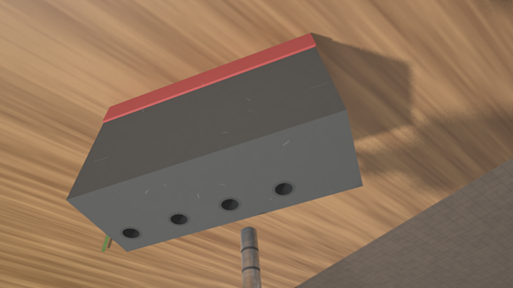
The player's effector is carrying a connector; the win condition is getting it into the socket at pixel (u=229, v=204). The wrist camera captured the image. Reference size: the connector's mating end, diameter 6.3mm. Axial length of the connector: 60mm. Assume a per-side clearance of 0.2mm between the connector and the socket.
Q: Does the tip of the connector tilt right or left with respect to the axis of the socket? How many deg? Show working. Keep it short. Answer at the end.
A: Tip at (248, 229)
20 mm back along its center line: (251, 280)
If it were straight, that would be at (251, 280)
The difference has a component of 0.0 px right
At about 3.02 px/mm, that's 0.0 / 3.02 = 0.0 mm
Its rear end leans asin(0.0 / 20) = 0° that way
Final answer: 0°
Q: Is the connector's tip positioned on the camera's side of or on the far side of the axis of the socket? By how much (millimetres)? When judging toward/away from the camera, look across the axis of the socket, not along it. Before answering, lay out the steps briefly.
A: Tip at (248, 229), socket at (229, 204)
Gap along the axis ≈ 7.4 mm
Pushed straight in, it lands at (247, 214)
Its miss has a component of 10.4 px away from the camera
Scale that way ≈ 1.63 px/mm
Offset = 10.4 / 1.63 = 6.4 mm
Final answer: 6.4 mm to the far side
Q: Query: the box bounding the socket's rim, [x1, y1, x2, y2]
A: [221, 198, 238, 210]
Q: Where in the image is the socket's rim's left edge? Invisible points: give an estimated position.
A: (221, 205)
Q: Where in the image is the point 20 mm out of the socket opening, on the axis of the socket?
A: (230, 251)
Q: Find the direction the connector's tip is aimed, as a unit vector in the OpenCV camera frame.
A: [-0.07, -0.64, 0.76]
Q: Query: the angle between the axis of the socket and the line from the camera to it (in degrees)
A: 51
